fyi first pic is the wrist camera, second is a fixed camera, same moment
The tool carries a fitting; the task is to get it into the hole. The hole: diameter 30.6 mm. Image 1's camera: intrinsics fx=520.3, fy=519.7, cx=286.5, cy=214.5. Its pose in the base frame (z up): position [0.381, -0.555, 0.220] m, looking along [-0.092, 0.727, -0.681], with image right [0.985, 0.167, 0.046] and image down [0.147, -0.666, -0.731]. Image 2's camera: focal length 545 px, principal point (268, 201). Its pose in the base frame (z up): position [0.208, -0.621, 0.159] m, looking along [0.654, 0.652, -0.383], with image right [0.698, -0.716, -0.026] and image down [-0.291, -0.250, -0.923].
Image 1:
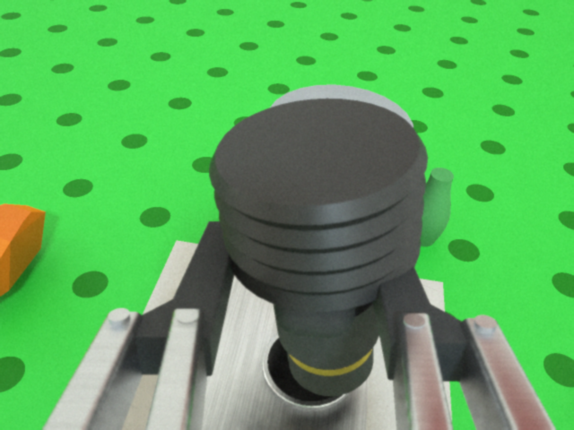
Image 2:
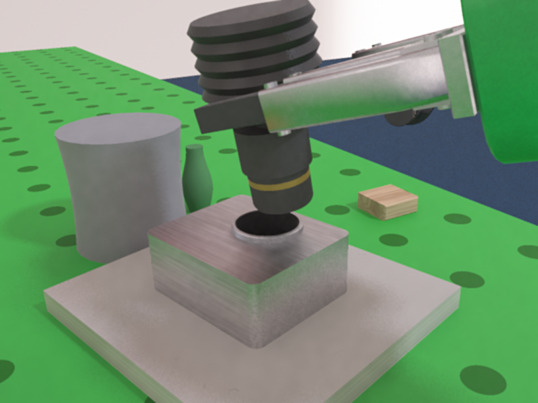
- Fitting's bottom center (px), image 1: (330, 360)
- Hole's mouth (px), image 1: (309, 362)
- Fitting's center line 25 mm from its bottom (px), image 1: (327, 313)
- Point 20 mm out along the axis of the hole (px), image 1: (314, 331)
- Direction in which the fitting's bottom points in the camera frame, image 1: [0.10, 0.78, 0.62]
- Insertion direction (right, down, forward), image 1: [-0.05, 0.73, 0.68]
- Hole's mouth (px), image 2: (267, 221)
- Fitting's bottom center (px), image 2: (283, 200)
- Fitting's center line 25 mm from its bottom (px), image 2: (274, 153)
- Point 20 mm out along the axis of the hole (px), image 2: (266, 183)
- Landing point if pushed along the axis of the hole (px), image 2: (283, 219)
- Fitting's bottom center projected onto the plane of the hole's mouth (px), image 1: (328, 375)

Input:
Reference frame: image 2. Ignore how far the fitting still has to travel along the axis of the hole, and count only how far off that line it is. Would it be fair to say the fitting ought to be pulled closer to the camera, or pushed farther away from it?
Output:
pulled

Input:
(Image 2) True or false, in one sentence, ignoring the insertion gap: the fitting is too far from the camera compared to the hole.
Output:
True, it is too far from the camera.

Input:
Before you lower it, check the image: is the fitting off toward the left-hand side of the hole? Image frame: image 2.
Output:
No

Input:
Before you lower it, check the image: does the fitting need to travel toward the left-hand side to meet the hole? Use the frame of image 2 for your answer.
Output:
Yes

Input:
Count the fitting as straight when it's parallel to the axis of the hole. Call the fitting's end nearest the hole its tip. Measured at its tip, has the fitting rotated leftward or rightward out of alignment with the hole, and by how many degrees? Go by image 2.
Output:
Rightward, 8°

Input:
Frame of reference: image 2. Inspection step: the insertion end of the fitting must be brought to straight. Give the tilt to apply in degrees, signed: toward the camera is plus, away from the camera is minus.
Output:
4°

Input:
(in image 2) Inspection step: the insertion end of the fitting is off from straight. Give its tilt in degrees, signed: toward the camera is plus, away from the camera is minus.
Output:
-4°

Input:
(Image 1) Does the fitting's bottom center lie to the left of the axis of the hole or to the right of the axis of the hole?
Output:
Right

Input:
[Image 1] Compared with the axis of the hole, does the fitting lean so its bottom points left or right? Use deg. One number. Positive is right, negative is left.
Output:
9

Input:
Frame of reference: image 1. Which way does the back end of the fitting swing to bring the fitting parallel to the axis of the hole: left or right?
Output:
Right
